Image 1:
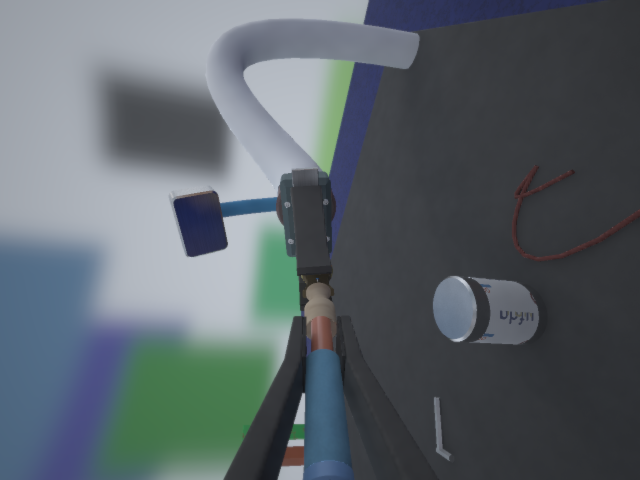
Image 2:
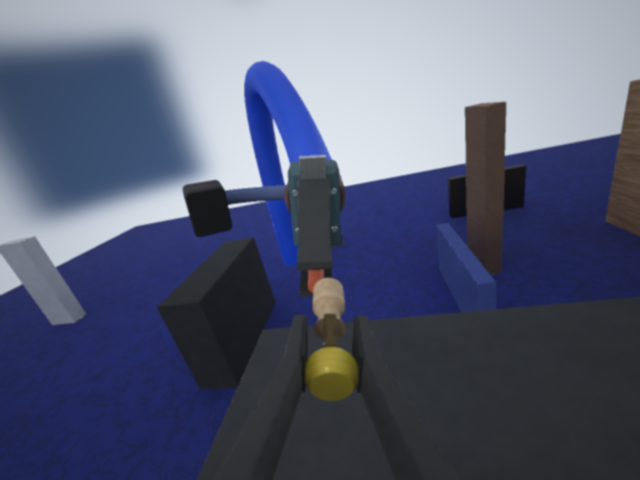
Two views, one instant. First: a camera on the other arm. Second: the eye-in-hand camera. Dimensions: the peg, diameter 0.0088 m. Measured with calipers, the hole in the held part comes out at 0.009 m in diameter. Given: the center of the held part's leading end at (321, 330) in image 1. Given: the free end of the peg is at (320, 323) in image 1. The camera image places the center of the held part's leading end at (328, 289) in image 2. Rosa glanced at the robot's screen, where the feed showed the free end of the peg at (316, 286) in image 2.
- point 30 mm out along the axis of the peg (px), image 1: (319, 284)
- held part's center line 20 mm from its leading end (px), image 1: (319, 301)
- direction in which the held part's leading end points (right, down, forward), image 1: [0.04, 0.45, -0.89]
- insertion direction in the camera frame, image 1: [0.02, 0.43, -0.90]
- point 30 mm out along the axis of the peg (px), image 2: (316, 330)
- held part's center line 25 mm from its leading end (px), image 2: (329, 324)
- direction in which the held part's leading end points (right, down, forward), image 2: [0.01, -0.46, 0.89]
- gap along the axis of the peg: 2.5 mm
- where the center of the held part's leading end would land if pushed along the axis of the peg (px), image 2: (328, 286)
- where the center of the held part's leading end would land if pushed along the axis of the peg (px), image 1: (321, 334)
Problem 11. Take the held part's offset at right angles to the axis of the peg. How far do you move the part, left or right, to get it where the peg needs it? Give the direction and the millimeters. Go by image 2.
6.1 mm left
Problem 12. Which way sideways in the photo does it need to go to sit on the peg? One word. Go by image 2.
left
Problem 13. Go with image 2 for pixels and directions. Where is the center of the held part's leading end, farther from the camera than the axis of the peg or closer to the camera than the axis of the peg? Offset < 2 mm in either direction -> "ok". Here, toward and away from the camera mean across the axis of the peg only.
ok
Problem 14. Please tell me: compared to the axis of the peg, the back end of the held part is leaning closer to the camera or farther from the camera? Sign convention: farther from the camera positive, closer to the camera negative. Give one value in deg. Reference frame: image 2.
-1
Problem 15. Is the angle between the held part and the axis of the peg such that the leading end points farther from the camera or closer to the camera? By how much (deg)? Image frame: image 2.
1° farther
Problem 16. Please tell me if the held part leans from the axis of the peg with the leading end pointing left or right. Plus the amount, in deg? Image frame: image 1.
1° right
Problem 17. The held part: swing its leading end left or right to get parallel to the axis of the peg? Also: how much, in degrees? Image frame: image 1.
1° left
